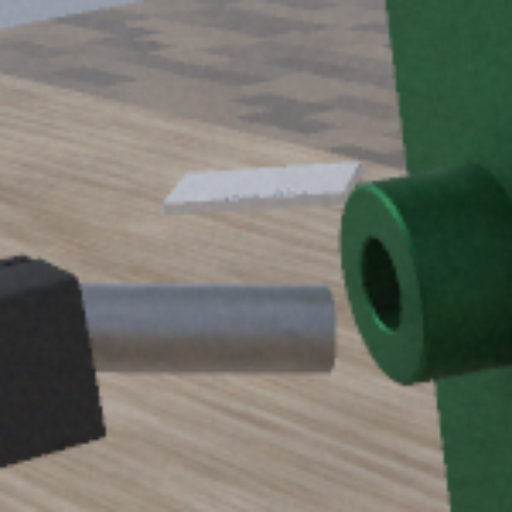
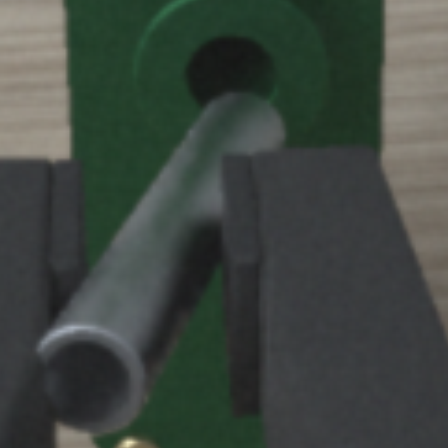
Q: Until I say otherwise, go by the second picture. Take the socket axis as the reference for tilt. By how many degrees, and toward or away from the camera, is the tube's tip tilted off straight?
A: 9 degrees, away from the camera.
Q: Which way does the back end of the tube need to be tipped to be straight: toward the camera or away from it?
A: The back end needs to be tipped away from the camera.
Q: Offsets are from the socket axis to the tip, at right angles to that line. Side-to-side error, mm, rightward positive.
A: 1.0 mm
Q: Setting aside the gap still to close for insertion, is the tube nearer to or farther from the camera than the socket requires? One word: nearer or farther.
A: farther
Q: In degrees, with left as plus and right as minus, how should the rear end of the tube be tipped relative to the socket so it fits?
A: -10°
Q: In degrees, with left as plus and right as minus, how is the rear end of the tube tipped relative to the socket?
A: +10°
